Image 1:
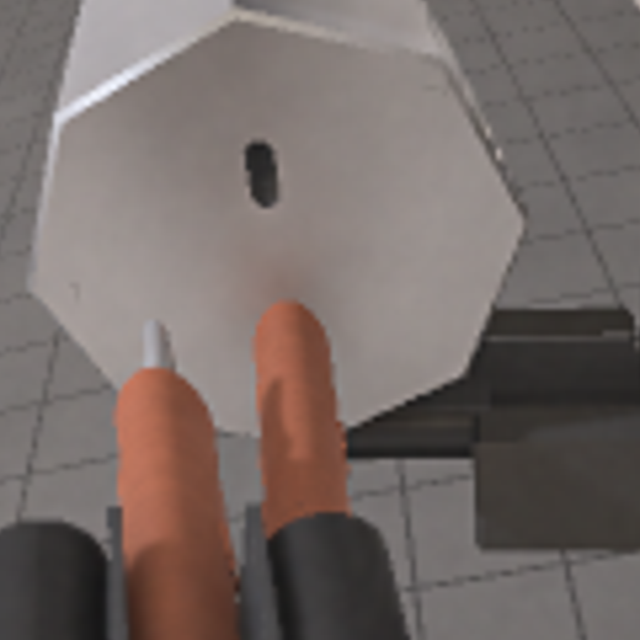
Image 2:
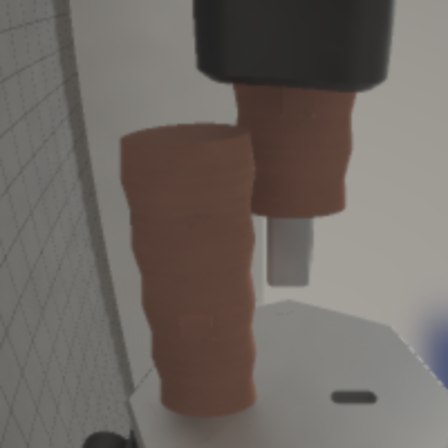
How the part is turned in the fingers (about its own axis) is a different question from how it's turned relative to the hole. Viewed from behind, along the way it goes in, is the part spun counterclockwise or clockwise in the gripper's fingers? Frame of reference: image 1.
counterclockwise
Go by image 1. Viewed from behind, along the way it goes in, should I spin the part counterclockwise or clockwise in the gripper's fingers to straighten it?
clockwise
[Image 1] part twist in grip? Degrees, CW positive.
-13°
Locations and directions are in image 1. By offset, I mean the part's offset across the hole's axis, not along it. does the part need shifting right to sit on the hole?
yes
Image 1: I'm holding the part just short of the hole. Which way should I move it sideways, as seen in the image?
Right.
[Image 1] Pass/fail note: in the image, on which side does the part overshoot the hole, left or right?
Left
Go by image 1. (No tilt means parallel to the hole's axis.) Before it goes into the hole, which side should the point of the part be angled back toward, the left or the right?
It should be angled back toward the right.
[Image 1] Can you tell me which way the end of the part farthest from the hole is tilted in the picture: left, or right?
Right
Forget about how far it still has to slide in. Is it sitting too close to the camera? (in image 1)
No
